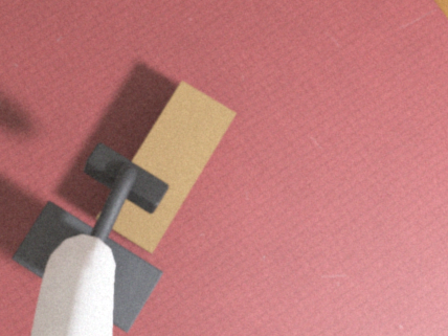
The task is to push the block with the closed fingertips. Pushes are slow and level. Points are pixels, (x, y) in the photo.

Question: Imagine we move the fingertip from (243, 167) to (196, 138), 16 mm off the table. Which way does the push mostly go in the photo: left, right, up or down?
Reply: left

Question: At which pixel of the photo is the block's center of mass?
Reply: (166, 167)

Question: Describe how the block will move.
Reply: It slides, and turns counterclockwise by about 15° (seen from above).
